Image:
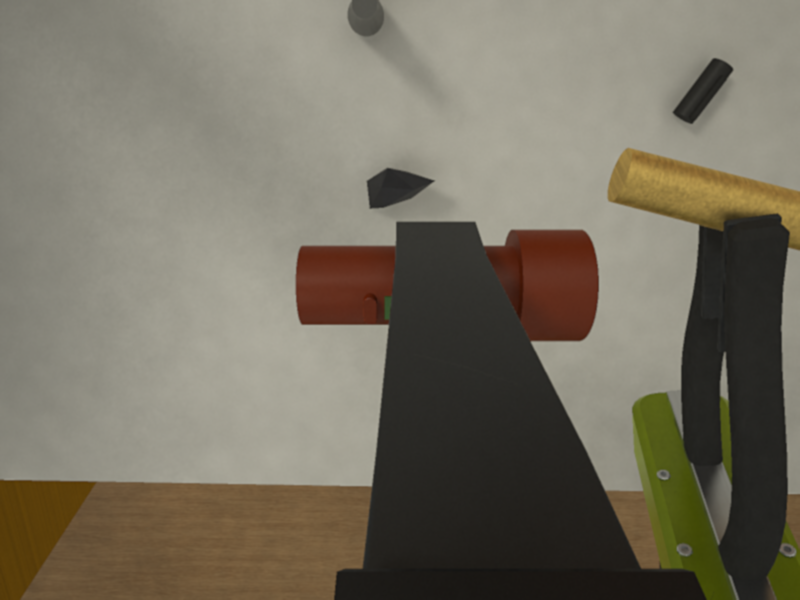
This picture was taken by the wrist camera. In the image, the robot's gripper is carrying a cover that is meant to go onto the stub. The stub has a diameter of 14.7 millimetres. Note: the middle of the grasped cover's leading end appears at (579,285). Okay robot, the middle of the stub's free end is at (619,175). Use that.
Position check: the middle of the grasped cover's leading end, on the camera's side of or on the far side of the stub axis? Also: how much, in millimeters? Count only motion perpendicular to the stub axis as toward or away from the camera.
camera's side, 28.2 mm
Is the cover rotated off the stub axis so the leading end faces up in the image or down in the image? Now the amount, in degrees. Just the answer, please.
up, 14.2 degrees
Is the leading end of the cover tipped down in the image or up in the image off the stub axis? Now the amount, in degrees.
up, 14.2 degrees
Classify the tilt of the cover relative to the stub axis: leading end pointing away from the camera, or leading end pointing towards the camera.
away
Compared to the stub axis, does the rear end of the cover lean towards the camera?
yes
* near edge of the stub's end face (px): (627,174)
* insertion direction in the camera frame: [0.97, 0.26, -0.02]
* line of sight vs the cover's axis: 72.1 degrees
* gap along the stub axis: 8.6 mm
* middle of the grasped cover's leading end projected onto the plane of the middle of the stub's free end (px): (616,294)
